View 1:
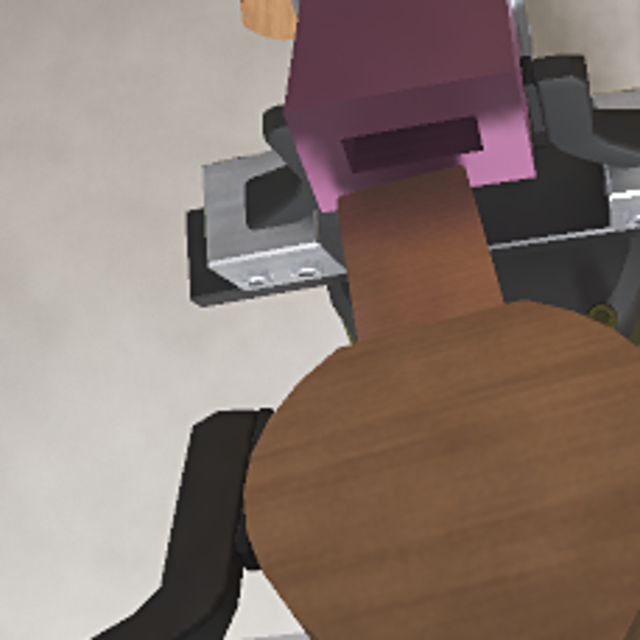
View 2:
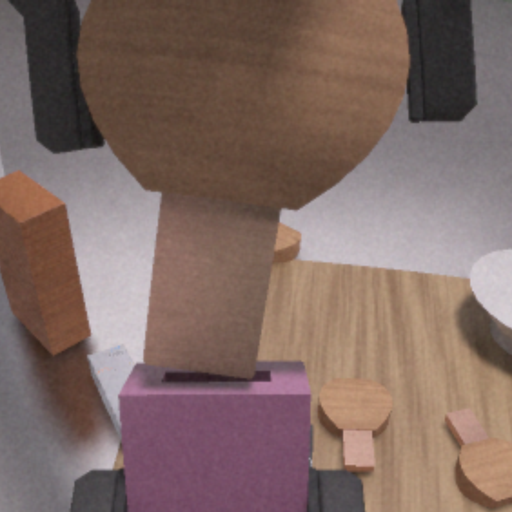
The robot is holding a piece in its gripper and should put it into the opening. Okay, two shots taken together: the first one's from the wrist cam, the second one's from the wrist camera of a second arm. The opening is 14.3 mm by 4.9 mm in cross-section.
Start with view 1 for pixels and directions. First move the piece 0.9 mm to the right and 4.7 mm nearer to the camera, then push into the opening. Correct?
Not yet. Swing the piece's tail end 8 degrees to the left, pivoting on its tip. Then make that move, and guide it straight in.
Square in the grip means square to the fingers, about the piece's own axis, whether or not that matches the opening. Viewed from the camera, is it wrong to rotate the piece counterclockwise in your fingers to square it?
Yes
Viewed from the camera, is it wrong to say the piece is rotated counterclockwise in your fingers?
No
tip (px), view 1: x=403, y=194
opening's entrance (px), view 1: x=412, y=144
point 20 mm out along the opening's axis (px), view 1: x=412, y=282
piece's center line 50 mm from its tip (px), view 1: x=498, y=615
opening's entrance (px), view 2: x=216, y=376
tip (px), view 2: x=199, y=366
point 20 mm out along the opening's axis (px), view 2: x=214, y=226
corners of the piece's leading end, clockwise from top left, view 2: x=150, y=355, x=251, y=369, x=250, y=379, x=145, y=364
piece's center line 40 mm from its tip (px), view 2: x=245, y=47
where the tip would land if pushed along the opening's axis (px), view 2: x=200, y=386
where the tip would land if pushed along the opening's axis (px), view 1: x=404, y=177
